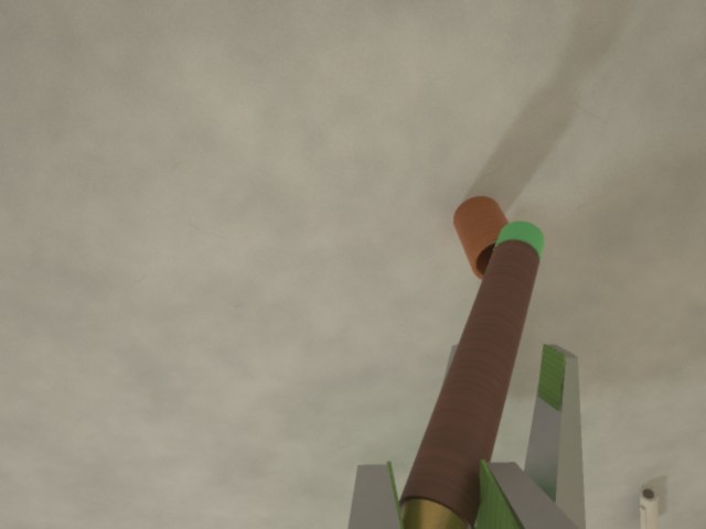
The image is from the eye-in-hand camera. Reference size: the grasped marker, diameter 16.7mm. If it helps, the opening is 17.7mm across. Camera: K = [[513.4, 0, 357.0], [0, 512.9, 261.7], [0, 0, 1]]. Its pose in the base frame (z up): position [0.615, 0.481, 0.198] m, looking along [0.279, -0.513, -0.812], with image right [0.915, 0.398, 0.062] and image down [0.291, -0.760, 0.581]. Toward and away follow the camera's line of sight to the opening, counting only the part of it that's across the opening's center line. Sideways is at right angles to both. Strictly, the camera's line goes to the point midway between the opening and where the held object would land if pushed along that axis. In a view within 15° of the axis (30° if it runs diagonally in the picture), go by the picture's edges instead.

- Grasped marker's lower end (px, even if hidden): [521, 238]
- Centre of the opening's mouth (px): [498, 261]
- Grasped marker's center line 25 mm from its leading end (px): [510, 276]
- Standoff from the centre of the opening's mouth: 3.4 mm
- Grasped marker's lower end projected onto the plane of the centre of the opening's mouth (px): [518, 233]
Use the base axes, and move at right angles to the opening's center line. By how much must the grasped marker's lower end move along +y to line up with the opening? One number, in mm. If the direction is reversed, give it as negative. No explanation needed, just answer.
-14.1
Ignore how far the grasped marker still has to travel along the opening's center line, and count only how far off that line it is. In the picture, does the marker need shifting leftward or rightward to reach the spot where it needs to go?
It needs shifting leftward.
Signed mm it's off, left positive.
-11.8 mm
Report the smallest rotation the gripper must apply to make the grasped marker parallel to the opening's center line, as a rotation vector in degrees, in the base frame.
[-12, 24, 0]
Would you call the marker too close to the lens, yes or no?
Yes
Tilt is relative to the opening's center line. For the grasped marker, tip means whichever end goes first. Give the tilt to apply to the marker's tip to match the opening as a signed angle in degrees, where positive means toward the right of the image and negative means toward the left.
-24°
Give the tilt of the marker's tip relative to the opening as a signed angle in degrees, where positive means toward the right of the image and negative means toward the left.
+24°
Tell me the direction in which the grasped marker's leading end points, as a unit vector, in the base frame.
[0.40, 0.21, -0.89]
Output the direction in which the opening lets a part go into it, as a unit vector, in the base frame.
[0.00, 0.00, -1.00]
